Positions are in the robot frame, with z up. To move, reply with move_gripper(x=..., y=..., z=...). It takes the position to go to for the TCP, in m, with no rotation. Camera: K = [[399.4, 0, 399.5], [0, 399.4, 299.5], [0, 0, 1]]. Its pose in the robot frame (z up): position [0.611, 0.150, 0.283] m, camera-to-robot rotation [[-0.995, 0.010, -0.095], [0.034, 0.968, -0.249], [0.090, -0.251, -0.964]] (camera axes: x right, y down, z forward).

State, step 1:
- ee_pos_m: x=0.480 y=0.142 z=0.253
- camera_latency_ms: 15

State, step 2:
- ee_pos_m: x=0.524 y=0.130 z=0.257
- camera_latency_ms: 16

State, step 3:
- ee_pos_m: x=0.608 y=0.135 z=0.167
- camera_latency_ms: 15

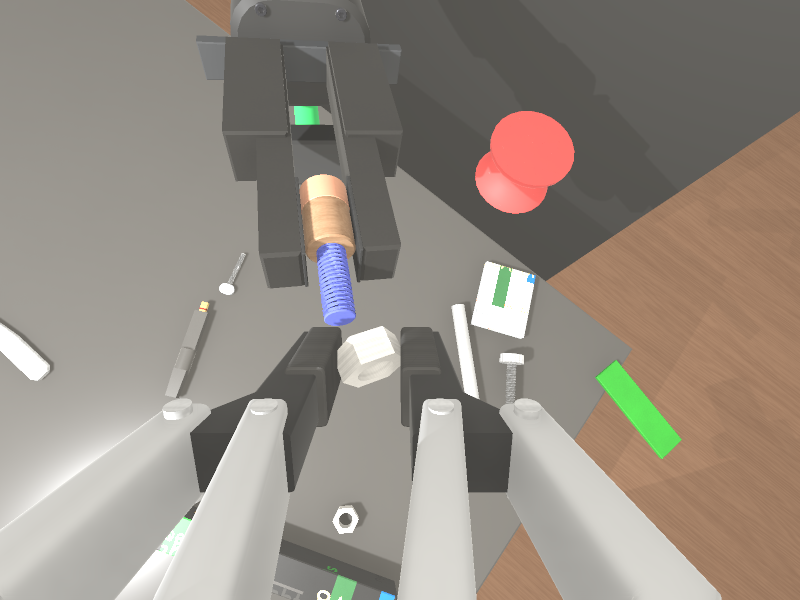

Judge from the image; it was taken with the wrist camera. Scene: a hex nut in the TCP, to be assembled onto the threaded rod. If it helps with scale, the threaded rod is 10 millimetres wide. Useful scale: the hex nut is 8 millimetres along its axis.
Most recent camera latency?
15 ms
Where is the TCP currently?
x=0.608 y=0.135 z=0.167
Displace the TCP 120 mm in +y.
move_gripper(x=0.608, y=0.255, z=0.167)
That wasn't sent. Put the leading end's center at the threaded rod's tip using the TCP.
move_gripper(x=0.615, y=0.126, z=0.159)
